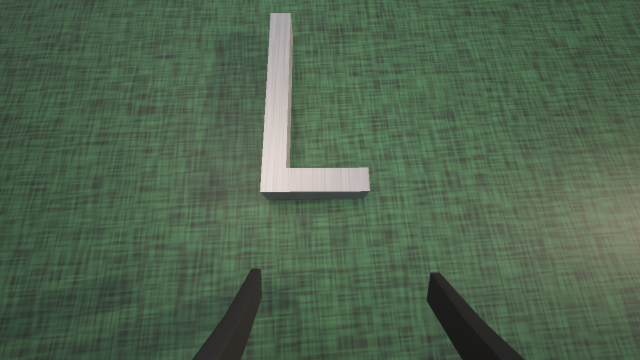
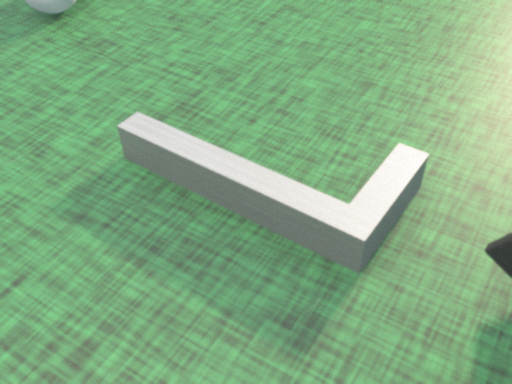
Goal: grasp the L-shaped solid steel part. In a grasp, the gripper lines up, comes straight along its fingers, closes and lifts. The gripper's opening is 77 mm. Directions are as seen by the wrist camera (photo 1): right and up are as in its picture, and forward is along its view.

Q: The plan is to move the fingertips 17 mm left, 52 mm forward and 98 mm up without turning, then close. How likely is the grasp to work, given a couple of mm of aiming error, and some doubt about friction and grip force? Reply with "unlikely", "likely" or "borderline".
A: likely

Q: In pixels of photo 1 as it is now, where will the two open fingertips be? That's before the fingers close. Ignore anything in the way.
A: (254, 105) and (368, 108)

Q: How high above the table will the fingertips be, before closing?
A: 12 mm

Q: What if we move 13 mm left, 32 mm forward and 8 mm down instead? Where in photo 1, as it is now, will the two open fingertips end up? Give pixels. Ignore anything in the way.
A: (252, 274) and (382, 277)

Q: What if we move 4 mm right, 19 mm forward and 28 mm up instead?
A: (276, 217) and (419, 220)

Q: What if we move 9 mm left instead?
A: (241, 283) and (408, 287)
